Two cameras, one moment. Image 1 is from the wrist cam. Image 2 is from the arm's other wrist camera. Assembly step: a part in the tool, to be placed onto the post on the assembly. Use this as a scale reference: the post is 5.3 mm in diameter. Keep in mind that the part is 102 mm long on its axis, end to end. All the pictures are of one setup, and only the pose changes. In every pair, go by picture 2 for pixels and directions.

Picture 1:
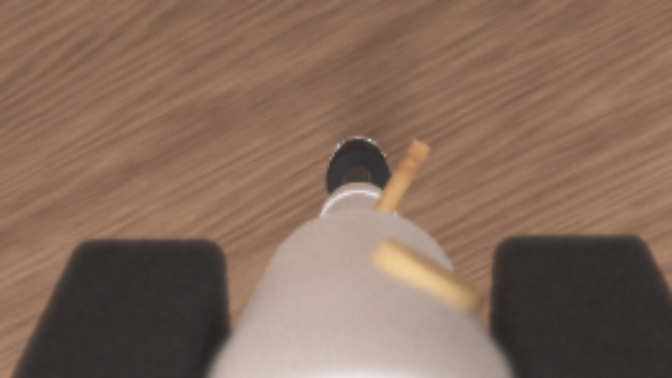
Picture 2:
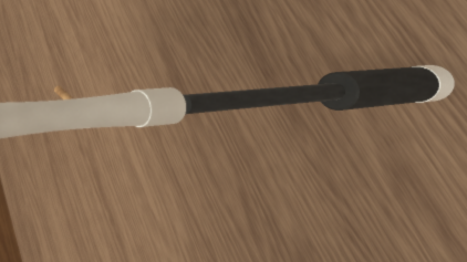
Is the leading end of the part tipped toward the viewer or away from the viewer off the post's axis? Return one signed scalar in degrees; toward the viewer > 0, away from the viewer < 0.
0
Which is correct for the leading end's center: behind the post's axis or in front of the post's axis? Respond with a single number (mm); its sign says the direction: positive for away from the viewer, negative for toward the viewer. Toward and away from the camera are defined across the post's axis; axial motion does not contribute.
0.0
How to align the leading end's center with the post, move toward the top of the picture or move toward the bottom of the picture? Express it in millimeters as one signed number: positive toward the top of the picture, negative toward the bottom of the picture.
0.0

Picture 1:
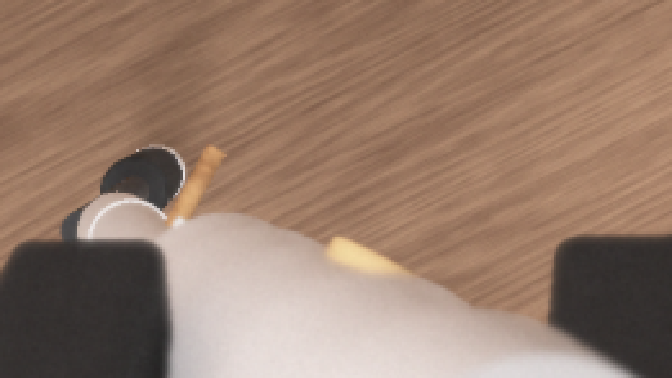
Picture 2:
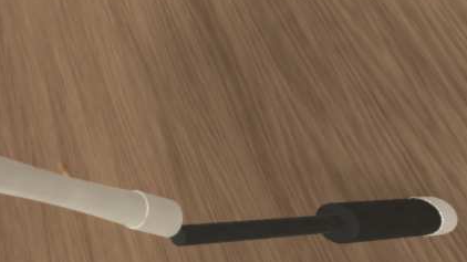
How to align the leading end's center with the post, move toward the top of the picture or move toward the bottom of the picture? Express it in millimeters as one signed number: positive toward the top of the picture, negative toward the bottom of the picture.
-4.5

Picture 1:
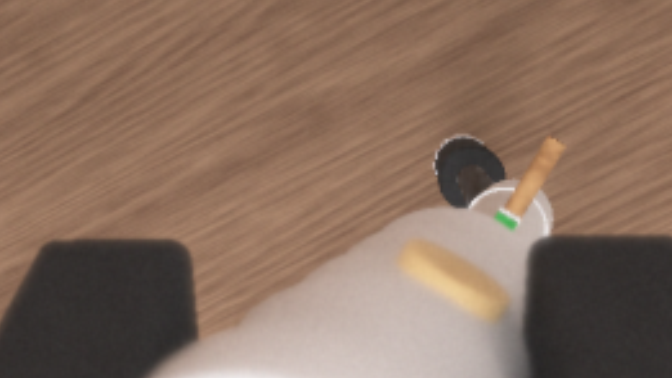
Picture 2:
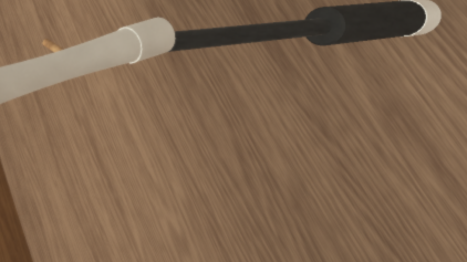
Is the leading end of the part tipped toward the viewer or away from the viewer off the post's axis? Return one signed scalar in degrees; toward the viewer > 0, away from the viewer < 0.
-1
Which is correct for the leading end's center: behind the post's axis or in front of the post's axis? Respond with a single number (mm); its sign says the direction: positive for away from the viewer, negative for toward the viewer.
0.2
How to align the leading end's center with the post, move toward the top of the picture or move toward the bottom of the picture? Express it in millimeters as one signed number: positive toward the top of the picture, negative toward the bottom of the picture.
-2.0

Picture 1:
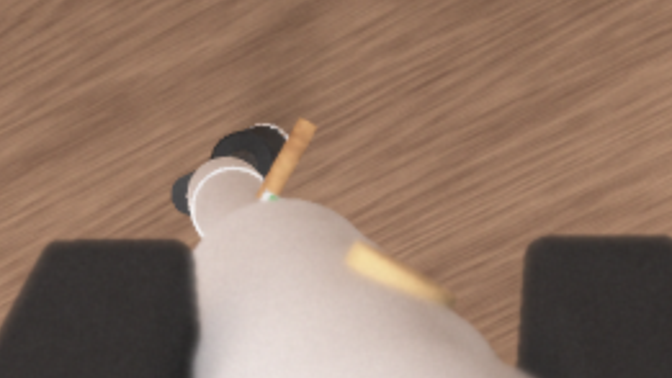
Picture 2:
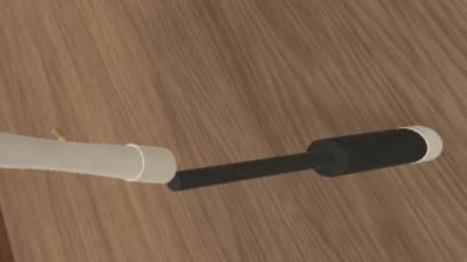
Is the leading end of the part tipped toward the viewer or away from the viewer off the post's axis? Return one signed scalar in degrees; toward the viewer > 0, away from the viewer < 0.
-5
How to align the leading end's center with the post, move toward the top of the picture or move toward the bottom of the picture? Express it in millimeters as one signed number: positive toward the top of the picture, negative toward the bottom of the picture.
-4.6

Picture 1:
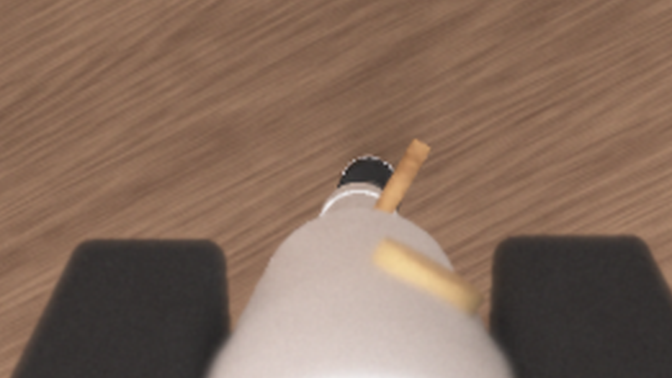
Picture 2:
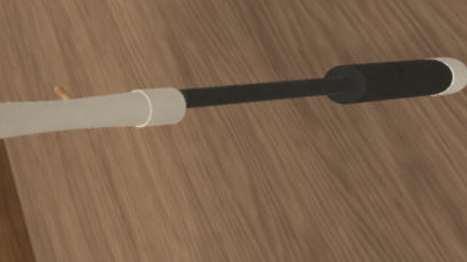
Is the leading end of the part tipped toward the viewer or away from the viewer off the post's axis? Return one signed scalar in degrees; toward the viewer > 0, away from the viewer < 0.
-2
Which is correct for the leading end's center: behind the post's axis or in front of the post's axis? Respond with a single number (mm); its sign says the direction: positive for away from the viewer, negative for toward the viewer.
0.2
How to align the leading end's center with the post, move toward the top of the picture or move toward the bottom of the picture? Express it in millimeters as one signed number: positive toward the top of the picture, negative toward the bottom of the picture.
1.5

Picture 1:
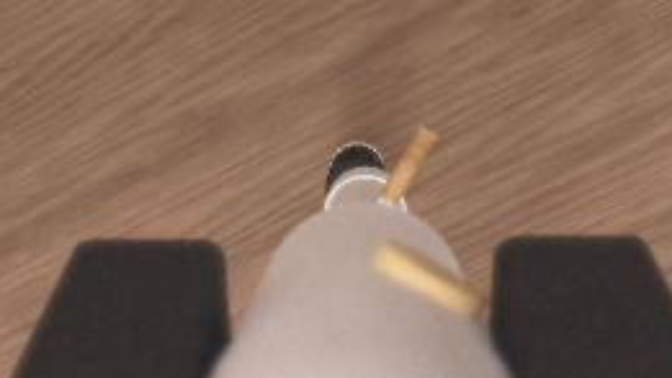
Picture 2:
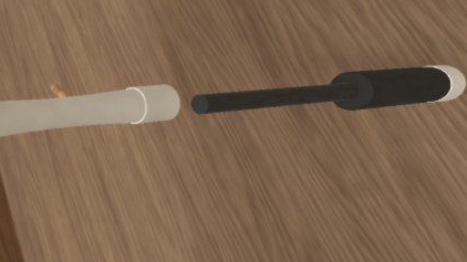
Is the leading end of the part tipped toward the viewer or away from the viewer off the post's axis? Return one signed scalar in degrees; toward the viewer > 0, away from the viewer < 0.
-1
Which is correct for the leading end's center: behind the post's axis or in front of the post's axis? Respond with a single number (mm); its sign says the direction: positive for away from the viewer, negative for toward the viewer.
4.0
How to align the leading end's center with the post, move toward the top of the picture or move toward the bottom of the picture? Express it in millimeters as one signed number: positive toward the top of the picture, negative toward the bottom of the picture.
-1.3
